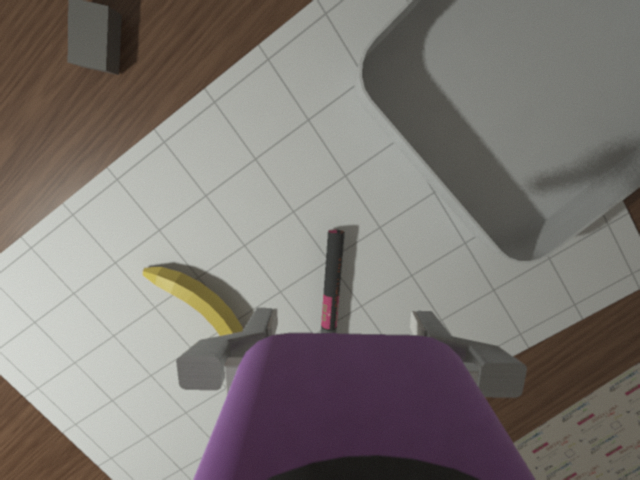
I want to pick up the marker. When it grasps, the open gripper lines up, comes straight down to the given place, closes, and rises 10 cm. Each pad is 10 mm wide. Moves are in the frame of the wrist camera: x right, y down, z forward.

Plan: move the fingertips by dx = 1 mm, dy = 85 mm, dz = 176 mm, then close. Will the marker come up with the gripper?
Yes.

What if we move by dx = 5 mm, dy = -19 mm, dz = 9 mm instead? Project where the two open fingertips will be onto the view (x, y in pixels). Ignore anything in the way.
(289, 279) and (415, 281)

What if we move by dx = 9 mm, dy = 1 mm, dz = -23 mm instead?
(290, 329) and (442, 332)

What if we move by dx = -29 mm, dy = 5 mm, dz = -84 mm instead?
(142, 395) and (385, 401)
